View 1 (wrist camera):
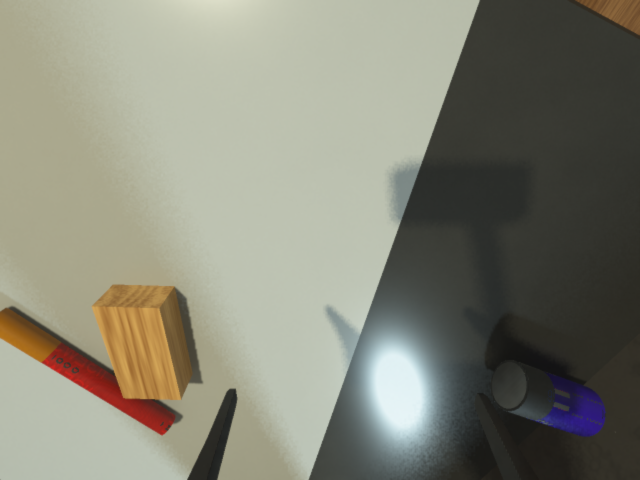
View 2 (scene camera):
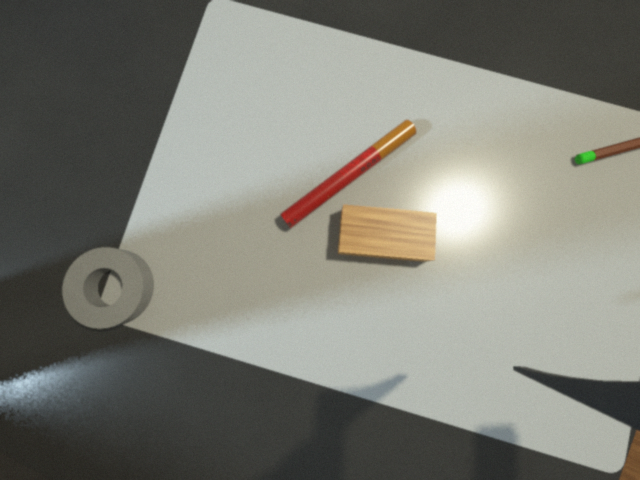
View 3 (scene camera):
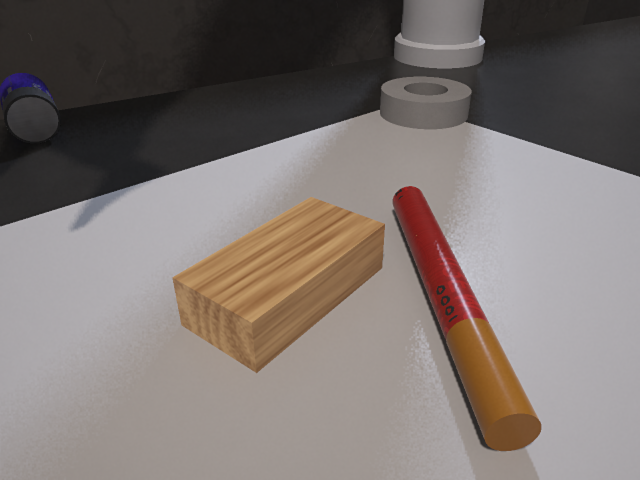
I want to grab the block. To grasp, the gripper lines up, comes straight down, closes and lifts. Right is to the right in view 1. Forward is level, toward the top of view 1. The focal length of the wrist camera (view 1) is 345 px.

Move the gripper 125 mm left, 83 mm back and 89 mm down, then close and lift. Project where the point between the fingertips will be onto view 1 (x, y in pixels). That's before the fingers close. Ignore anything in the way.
(158, 364)

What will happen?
It's held firmly, and lifts cleanly.
